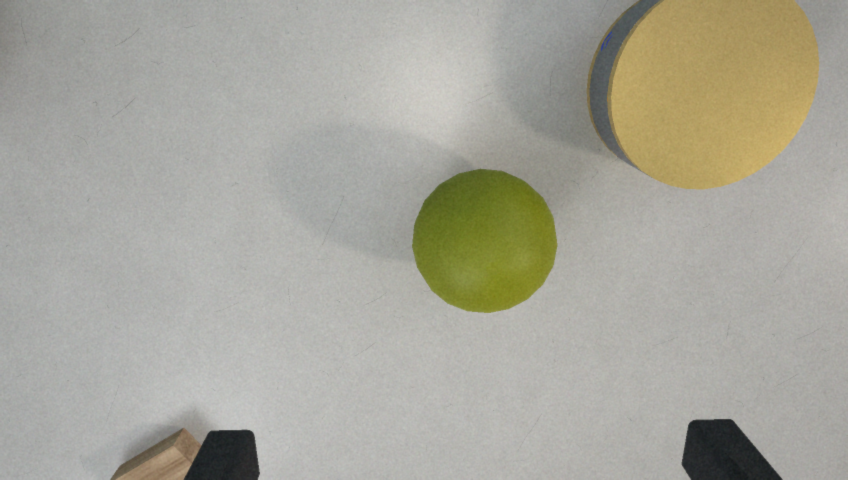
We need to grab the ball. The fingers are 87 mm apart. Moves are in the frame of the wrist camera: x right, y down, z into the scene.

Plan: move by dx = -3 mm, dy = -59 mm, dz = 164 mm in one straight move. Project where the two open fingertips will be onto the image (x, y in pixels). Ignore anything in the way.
(350, 209) and (525, 205)

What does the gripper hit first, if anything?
The ball
